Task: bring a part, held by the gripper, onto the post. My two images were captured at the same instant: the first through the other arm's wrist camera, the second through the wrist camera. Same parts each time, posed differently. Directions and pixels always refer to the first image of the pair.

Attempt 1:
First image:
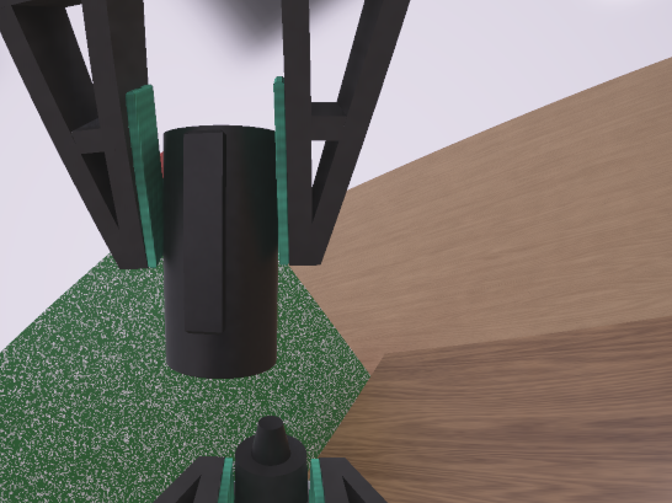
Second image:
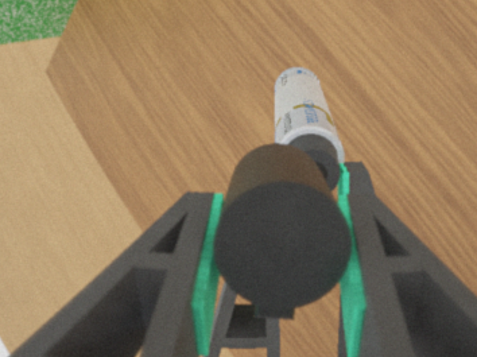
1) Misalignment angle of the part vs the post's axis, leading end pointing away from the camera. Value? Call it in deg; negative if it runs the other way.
-10.6

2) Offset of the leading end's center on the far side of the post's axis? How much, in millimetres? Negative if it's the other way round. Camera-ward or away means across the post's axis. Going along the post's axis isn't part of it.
+4.7

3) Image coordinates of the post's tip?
(270, 422)

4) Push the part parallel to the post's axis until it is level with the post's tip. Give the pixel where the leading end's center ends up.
(224, 409)

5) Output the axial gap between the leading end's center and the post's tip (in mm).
10.0

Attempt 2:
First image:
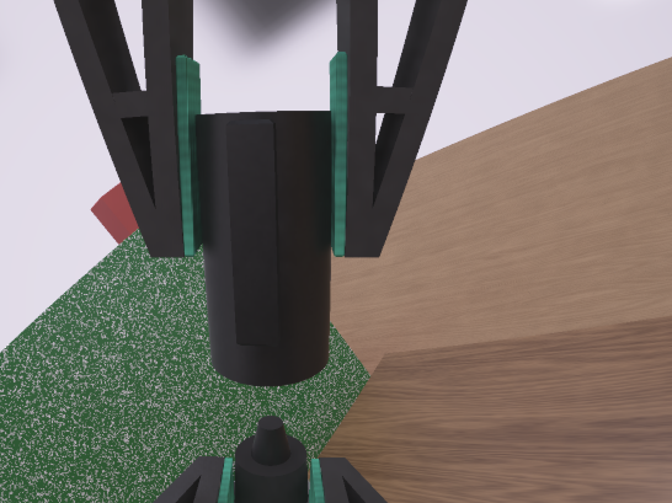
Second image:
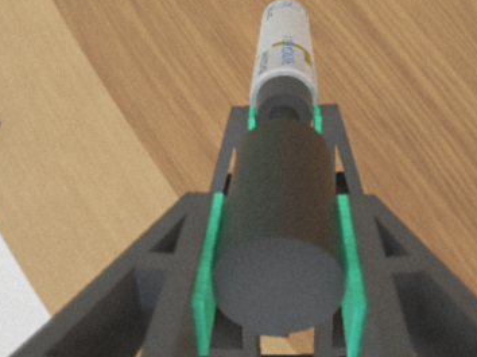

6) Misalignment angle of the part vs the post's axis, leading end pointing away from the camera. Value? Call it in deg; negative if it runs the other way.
0.0

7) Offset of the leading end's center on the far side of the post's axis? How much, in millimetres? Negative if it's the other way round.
0.0

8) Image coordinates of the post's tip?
(270, 422)

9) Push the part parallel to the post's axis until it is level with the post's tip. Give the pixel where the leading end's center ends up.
(270, 422)

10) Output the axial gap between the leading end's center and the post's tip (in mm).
12.8

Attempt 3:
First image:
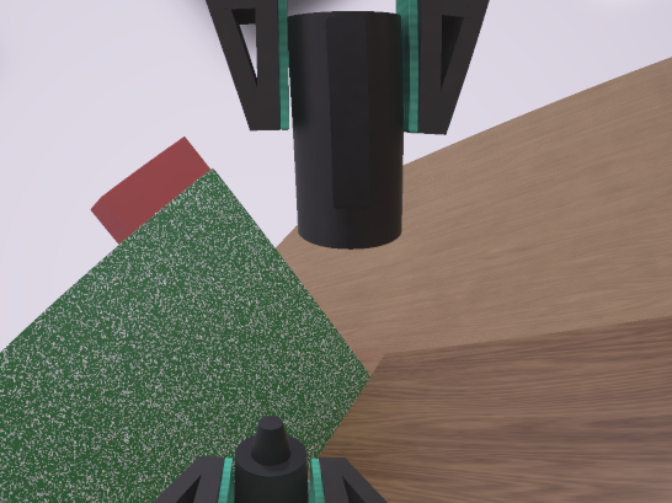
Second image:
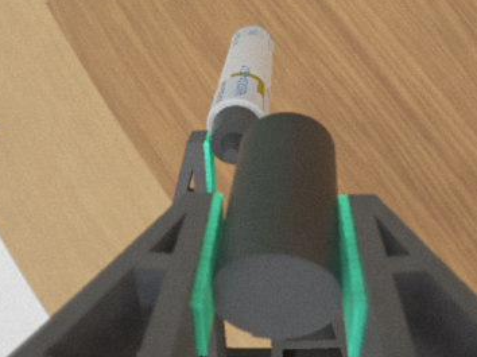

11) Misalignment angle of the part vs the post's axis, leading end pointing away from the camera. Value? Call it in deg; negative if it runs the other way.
+6.2

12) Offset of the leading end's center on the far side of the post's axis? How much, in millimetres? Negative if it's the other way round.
+18.1

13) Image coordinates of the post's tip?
(270, 422)

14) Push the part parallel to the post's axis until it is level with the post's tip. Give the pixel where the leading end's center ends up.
(342, 373)

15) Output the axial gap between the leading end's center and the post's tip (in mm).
29.6

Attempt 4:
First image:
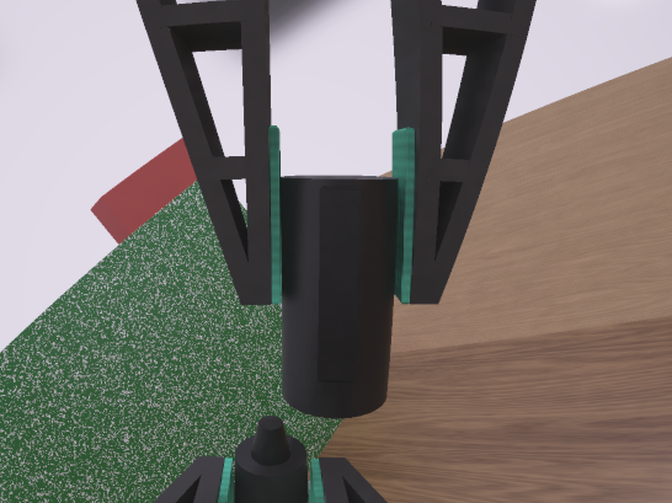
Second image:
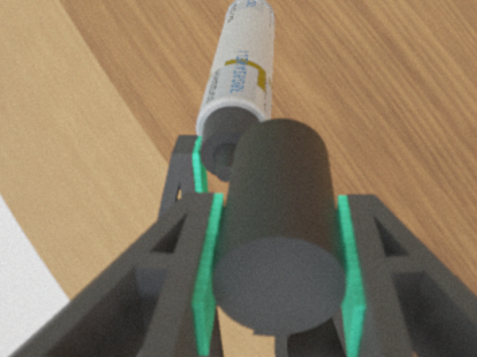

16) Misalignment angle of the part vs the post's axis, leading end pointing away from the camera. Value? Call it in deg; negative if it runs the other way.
-5.2

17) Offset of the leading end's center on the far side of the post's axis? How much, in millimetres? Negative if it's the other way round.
+6.0

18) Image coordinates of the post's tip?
(270, 422)

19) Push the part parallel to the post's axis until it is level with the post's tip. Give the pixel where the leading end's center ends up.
(333, 405)

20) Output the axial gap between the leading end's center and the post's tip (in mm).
2.5

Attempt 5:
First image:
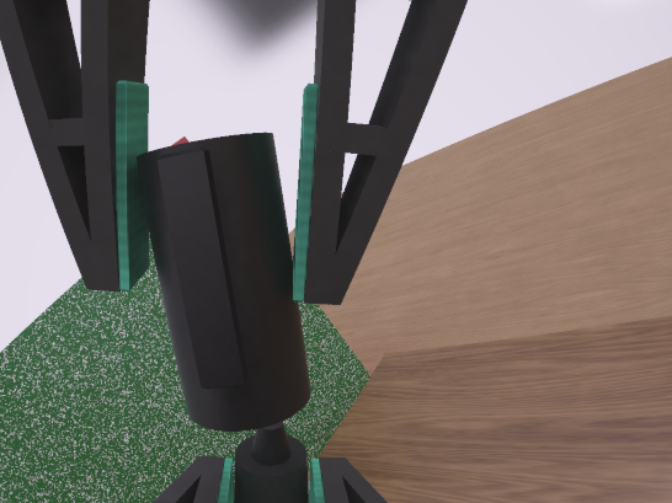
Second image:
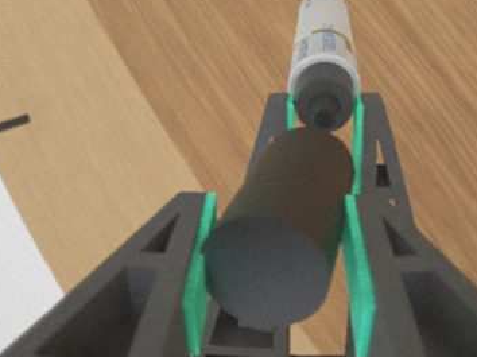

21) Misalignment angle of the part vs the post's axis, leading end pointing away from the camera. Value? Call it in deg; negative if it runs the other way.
-6.8

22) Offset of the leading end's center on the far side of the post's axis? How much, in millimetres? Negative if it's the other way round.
-7.1

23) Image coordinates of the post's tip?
(270, 422)

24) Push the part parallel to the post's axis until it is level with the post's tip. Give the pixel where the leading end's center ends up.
(250, 447)

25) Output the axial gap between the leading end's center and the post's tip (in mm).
9.1
